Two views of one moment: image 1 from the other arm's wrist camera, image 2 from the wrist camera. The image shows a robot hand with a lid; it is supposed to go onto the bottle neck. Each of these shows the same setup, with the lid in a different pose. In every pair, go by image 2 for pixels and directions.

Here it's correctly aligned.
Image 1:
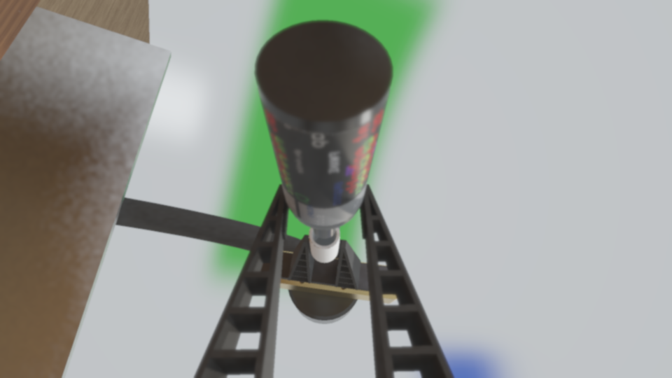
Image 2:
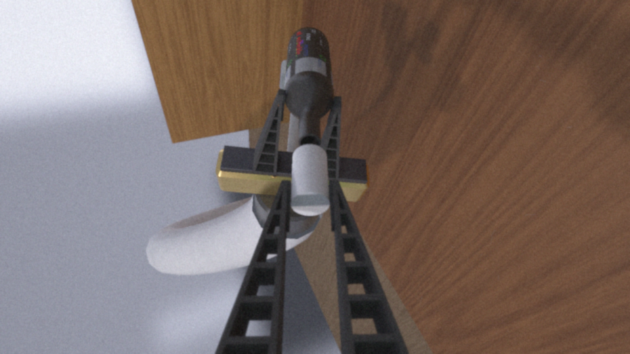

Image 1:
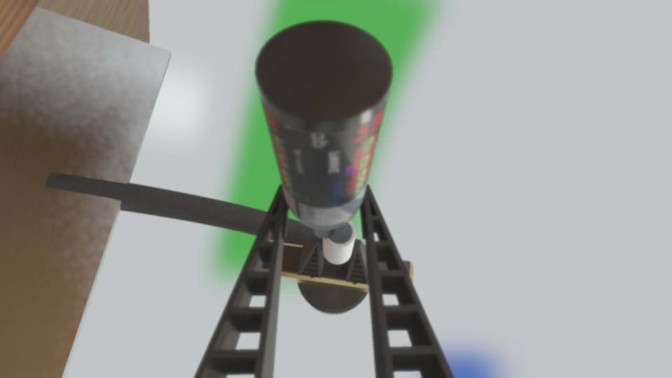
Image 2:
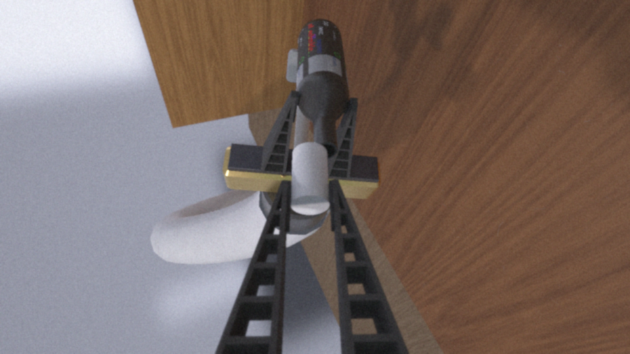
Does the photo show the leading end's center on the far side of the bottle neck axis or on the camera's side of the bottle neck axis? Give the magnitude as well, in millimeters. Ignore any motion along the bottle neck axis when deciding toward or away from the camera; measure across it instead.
far side, 0.5 mm

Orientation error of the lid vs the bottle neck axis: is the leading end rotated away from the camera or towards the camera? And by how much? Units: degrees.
towards, 2.8°
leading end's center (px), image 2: (309, 153)
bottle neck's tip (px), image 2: (325, 151)
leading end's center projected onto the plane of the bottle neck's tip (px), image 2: (309, 152)
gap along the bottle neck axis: 0.6 mm

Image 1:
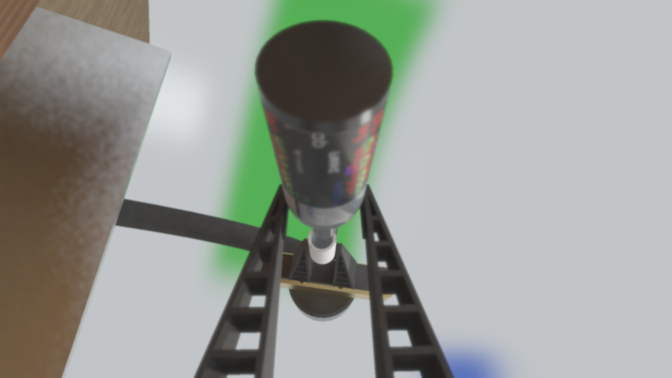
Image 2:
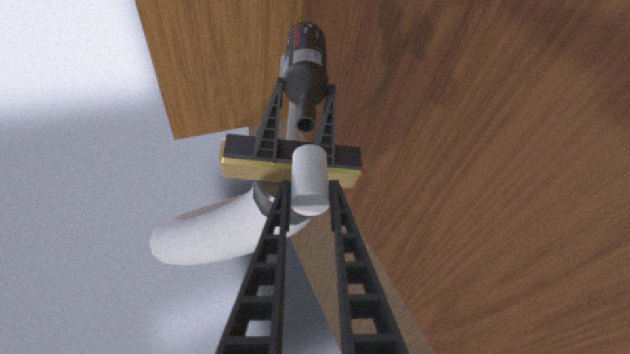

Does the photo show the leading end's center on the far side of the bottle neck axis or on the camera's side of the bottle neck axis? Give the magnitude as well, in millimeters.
camera's side, 3.5 mm

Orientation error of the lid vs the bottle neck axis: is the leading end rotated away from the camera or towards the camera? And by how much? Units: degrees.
0.0°
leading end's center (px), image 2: (309, 156)
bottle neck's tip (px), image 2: (305, 125)
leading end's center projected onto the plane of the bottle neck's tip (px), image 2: (309, 120)
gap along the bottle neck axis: 29.2 mm

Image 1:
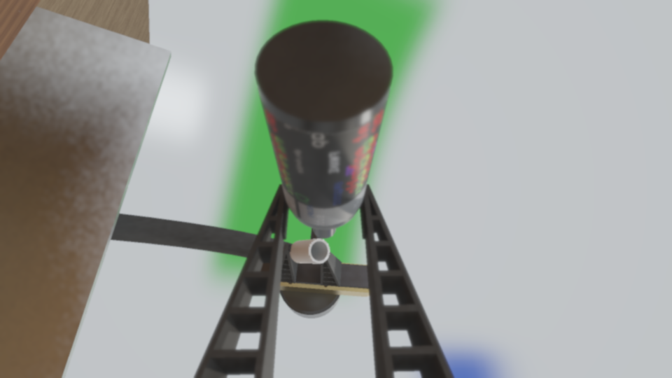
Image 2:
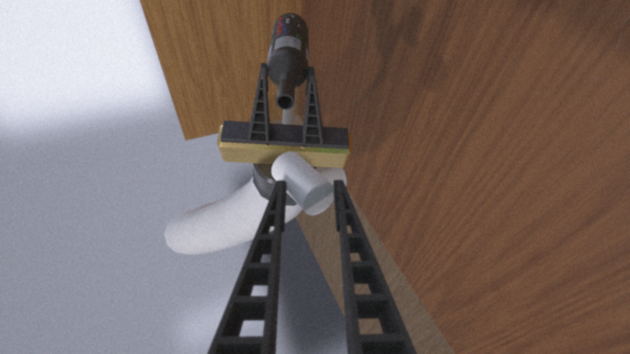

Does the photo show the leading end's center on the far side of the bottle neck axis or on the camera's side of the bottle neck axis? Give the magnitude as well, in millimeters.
camera's side, 5.1 mm

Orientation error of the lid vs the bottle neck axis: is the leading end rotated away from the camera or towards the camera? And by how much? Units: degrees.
away, 15.6°
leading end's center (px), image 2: (286, 166)
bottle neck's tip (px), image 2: (285, 102)
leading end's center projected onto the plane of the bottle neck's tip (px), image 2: (290, 96)
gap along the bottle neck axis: 62.1 mm

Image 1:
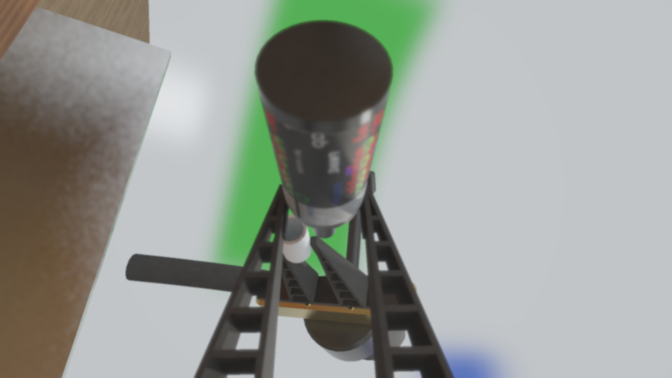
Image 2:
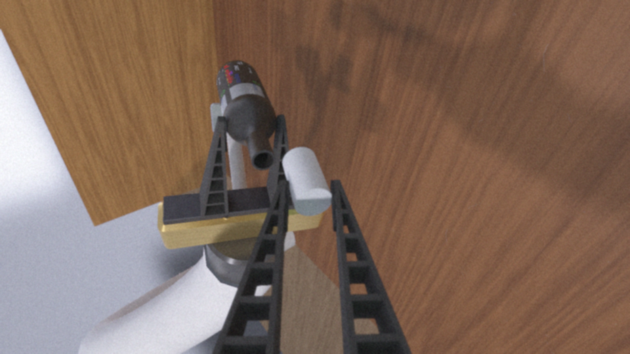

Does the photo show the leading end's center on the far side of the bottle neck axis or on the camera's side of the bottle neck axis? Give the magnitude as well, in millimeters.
far side, 6.3 mm

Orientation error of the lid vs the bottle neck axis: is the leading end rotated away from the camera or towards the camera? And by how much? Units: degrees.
towards, 2.9°
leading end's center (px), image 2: (299, 160)
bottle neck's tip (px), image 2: (263, 160)
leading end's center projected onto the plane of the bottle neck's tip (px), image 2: (298, 158)
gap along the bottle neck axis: 2.0 mm
